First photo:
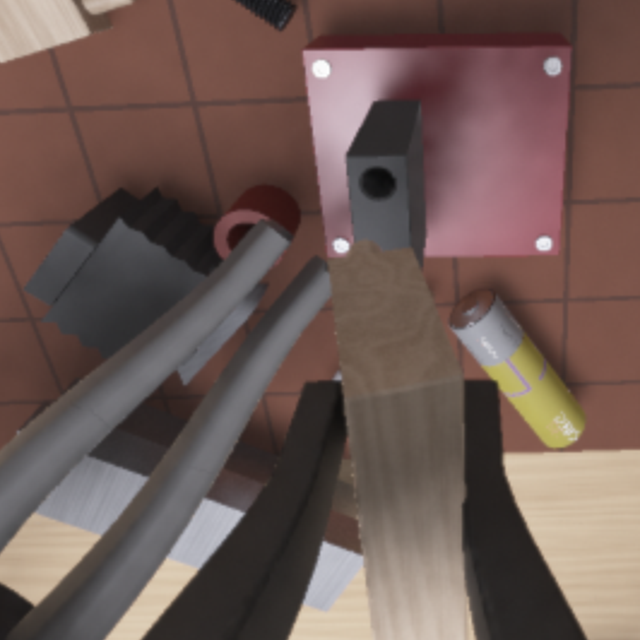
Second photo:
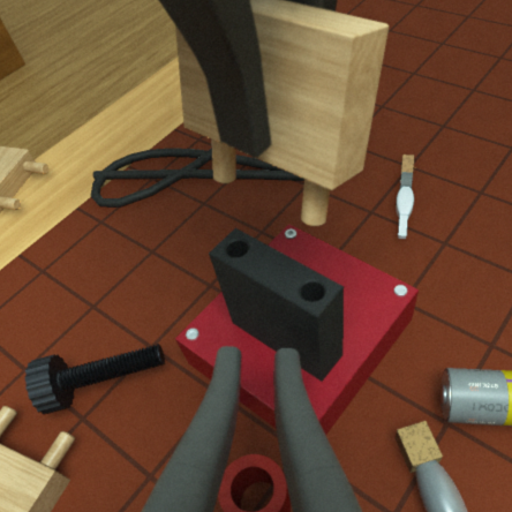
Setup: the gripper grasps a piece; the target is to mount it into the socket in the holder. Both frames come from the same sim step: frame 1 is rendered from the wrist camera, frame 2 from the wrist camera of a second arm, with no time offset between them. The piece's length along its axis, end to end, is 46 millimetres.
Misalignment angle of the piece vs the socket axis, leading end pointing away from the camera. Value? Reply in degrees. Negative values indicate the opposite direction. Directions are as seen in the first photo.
6

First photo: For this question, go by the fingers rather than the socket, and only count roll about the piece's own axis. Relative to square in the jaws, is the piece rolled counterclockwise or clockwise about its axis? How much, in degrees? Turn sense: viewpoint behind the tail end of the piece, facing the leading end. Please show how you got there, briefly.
Across its leading end, its midline runs from (353, 328) to (386, 323)
Square in the fingers, that would run from (353, 328) to (386, 323)
So it's rolled about 0°
So: 0°

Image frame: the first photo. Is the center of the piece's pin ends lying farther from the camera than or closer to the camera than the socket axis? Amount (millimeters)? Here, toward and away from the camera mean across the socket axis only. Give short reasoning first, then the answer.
The first photo: leading end at (370, 325), socket at (382, 244)
The second photo: leading end at (266, 198), socket at (273, 268)
Let g be the gap along the axis, d the offset away from the first photo's camera, and s the offset to the right in the first photo
s ≈ 1.6 mm
In the first photo it looks 15.8 mm out along the axis: 0.51 g + 0.86 d - 0.01 s = 15.8
In the second photo it looks 19.1 mm out along the axis: 0.63 g - 0.69 d + 0.35 s = 19.1
Solving: g = 30.1 mm, d = 0.6 mm
So: 0.6 mm farther

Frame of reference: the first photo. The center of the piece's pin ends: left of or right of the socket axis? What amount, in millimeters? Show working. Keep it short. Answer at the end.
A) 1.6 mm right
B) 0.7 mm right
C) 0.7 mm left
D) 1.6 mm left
Leading end at (370, 325), socket at (382, 244)
Gap along the axis ≈ 30.0 mm
Pushed straight in, it lands at (388, 247)
Its miss has a component of 6.7 px right
Scale that way ≈ 4.18 px/mm
Offset = 6.7 / 4.18 = 1.6 mm
So: A

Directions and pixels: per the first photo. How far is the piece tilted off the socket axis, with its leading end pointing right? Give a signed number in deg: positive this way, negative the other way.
-15

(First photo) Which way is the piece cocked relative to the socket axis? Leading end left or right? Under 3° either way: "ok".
Left
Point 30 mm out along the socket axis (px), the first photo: (362, 321)
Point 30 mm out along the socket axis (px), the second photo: (260, 200)
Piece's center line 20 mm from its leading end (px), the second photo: (269, 127)
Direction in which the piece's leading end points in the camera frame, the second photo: [-0.05, 0.73, 0.68]
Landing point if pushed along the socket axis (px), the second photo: (278, 267)

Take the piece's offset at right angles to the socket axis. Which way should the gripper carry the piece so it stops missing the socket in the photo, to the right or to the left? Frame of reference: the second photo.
It should carry it to the left.

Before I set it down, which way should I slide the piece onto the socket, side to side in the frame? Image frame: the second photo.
Left

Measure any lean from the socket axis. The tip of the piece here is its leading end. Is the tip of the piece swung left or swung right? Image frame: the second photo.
It's swung left.

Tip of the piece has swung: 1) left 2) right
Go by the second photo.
1
